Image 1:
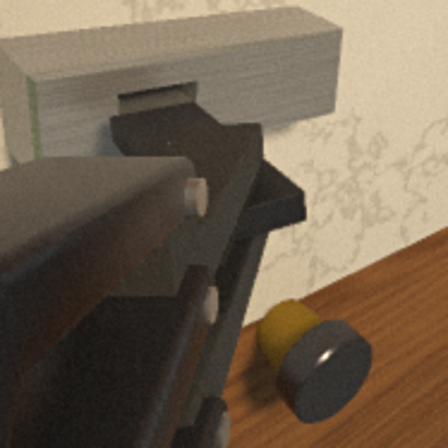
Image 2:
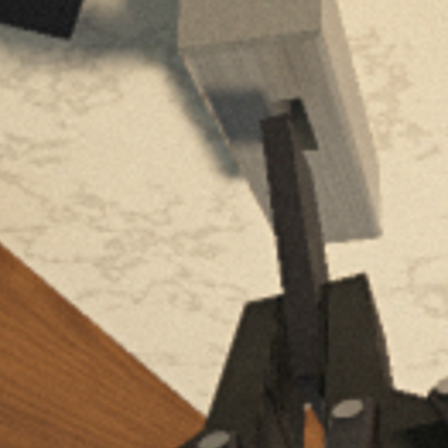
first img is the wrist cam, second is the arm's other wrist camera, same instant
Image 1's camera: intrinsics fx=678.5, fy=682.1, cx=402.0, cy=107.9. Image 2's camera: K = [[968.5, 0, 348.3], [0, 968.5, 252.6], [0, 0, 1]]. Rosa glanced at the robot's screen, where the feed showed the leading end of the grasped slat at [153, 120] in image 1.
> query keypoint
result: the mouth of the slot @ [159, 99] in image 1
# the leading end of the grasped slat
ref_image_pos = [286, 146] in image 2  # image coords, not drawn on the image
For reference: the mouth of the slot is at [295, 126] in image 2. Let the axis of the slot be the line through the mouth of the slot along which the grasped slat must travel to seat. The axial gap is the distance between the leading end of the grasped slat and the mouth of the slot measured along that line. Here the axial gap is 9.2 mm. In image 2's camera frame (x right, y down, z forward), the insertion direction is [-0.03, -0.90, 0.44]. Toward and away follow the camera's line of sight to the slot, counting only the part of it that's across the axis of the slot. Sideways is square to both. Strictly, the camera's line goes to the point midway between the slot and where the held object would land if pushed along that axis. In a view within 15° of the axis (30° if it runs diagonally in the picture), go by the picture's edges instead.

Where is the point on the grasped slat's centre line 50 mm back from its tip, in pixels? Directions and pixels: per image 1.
[224, 191]
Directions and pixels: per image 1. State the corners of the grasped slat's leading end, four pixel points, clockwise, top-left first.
[108, 116], [193, 101], [195, 123], [112, 140]
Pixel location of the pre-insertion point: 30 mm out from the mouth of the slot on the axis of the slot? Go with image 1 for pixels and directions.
[214, 145]
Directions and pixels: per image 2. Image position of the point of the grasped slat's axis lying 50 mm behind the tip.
[314, 332]
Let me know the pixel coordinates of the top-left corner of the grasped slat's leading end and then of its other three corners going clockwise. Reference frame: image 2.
[259, 119], [287, 111], [312, 172], [286, 179]
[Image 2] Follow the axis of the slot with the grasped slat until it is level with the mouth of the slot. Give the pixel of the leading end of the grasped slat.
[286, 113]
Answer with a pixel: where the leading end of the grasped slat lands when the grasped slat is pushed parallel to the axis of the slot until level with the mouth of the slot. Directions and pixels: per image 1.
[138, 106]
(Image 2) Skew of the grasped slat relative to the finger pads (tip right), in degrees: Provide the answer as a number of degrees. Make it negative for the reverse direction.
0
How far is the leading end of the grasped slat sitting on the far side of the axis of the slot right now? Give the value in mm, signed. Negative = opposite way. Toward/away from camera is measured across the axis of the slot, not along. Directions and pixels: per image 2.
-5.5
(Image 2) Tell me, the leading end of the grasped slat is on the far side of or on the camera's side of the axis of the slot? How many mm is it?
camera's side, 5.5 mm
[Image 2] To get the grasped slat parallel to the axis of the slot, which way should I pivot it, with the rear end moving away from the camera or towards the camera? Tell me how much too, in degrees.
away, 11°
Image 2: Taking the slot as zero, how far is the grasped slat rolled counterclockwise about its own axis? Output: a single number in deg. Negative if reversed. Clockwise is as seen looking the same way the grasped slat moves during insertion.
3
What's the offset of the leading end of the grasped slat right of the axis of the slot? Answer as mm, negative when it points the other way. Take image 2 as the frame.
-2.1
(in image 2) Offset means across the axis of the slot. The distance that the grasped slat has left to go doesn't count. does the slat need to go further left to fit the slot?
no
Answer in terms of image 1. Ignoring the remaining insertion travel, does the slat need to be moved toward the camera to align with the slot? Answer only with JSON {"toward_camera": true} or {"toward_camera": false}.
{"toward_camera": false}
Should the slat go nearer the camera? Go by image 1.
No
